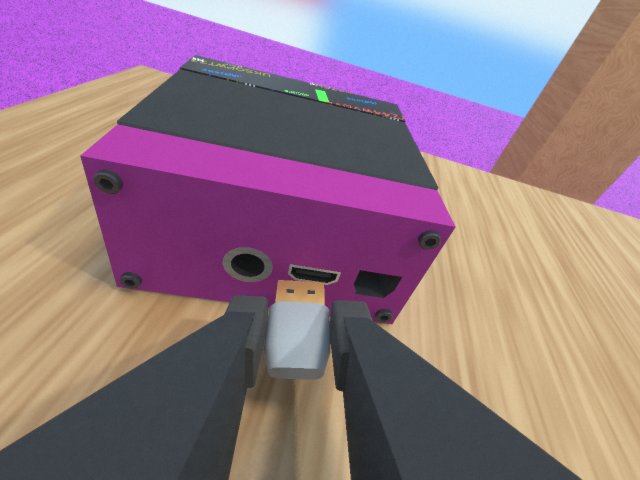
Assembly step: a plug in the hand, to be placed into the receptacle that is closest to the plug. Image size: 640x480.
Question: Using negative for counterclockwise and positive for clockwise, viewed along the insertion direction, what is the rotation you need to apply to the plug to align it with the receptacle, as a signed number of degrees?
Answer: +8°
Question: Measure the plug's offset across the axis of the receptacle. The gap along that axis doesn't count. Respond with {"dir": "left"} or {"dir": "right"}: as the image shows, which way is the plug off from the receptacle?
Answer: {"dir": "left"}
